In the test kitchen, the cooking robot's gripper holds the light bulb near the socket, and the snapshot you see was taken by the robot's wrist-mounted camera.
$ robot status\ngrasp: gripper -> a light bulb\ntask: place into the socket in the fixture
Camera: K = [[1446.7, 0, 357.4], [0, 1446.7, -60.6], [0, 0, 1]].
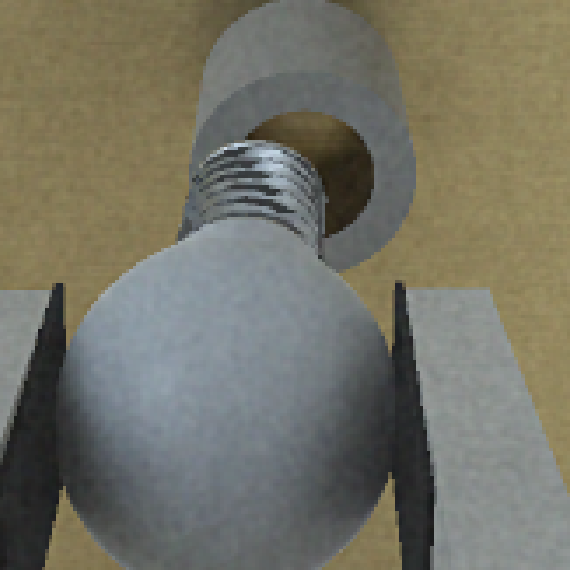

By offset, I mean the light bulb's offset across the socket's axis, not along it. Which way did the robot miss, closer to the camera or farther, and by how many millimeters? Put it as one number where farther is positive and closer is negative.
-2.3 mm
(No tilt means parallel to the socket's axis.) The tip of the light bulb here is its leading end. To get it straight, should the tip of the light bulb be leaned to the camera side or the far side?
Lean it 7° to the far side.
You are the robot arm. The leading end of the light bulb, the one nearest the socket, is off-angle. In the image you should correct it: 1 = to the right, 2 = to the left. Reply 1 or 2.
2
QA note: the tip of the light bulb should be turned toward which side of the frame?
Left
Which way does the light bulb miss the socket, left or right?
left
